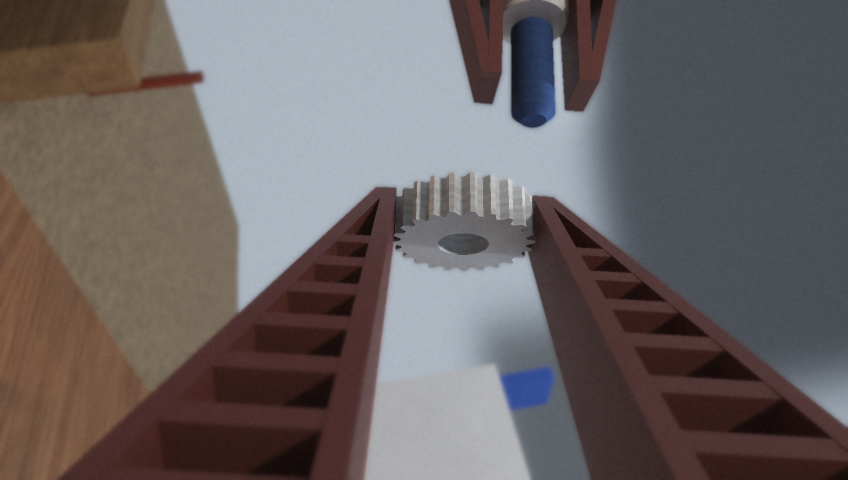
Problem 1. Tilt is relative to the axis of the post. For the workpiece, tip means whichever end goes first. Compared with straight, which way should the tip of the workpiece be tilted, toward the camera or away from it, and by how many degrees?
Toward the camera, 1.8°

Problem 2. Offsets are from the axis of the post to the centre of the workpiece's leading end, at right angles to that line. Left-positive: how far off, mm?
14.0 mm

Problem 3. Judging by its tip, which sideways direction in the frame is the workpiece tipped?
Left
